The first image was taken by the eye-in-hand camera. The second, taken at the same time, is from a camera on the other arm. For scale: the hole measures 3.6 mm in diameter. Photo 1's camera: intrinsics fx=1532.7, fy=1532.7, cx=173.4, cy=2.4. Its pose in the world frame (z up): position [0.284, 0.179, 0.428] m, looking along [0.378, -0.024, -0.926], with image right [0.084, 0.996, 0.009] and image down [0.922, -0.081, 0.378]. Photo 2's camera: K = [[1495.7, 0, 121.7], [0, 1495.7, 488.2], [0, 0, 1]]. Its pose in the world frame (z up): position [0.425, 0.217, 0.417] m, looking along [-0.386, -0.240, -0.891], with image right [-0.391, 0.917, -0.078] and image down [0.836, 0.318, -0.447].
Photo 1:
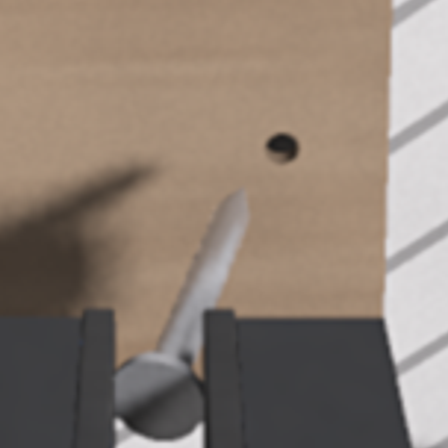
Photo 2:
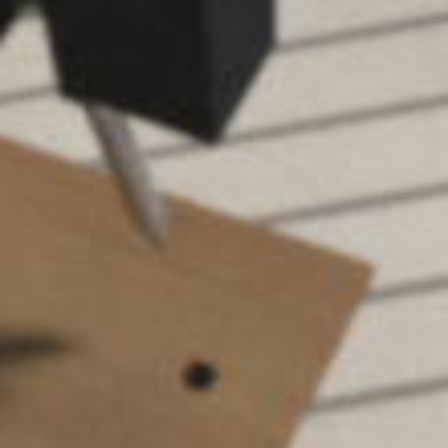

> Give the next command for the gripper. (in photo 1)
Tilt the held nail's rear end 14° right, pivoting on its leading end. Shift the held nail 4.3 mm right and 3.8 mm away from the camera. Then push it straight in.
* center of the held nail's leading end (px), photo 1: (242, 188)
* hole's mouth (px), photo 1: (282, 148)
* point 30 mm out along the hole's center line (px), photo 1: (309, 320)
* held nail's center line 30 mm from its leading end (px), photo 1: (162, 386)
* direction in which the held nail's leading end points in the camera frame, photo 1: [0.23, -0.37, 0.90]
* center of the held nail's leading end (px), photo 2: (162, 251)
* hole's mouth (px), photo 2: (198, 375)
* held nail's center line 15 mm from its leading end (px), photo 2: (114, 133)
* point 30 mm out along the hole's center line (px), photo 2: (186, 181)
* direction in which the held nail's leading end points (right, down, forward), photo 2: [0.29, 0.52, 0.80]
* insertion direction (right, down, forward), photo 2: [0.08, 0.45, 0.89]
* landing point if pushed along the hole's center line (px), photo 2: (170, 333)
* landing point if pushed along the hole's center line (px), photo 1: (235, 120)
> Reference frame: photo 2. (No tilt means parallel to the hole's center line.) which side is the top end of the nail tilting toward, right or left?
left
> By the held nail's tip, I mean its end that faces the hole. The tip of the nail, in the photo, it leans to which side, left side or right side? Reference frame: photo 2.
right
